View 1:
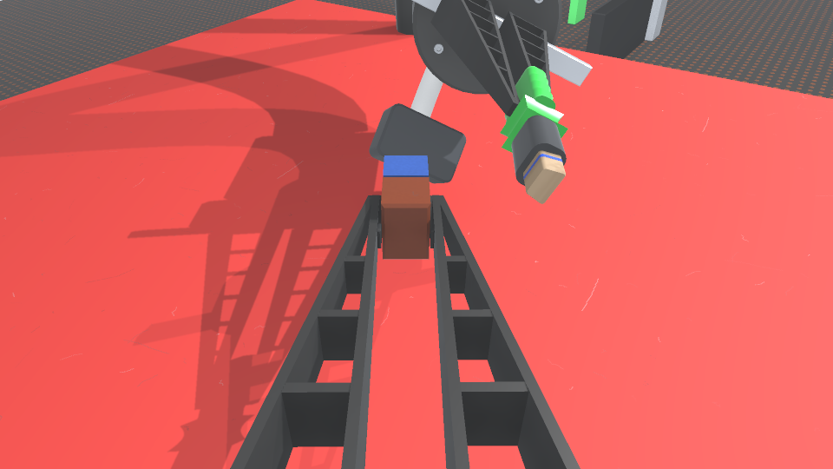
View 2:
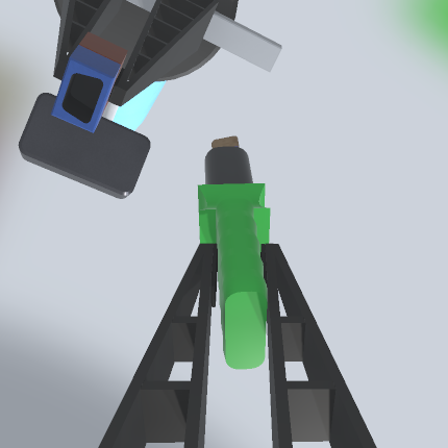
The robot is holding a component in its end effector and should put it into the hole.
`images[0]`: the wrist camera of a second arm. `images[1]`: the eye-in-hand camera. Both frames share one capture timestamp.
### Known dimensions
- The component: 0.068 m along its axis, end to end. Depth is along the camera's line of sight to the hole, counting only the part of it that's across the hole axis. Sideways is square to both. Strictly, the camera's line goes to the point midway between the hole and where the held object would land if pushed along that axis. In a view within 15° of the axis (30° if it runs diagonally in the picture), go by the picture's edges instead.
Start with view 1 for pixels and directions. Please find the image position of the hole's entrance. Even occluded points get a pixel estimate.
(405, 181)

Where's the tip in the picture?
(544, 185)

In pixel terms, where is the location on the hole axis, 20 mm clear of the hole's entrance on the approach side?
(405, 147)

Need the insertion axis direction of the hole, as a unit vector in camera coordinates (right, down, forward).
[0.01, 0.59, -0.81]

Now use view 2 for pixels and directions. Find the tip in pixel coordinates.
(224, 155)

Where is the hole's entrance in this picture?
(81, 96)

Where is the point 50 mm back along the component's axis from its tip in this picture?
(238, 270)

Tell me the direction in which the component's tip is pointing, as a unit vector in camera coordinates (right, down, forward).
[-0.11, -0.62, 0.78]

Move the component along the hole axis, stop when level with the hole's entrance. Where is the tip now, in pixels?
(224, 153)

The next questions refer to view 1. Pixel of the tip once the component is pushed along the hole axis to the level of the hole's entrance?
(545, 187)

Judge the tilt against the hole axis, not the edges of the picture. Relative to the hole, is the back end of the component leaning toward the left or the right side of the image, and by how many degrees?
Toward the right side, 5.2 degrees

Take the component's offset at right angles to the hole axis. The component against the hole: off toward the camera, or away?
away

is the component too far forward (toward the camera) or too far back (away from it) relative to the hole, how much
too far back, 11.3 mm

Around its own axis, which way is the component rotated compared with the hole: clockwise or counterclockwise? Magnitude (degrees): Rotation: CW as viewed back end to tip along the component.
counterclockwise, 25.3°

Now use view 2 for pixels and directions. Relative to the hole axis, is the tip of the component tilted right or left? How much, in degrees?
left, 5.0°

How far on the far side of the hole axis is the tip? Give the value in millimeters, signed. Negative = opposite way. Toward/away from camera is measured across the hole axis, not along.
2.5

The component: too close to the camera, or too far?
Too far
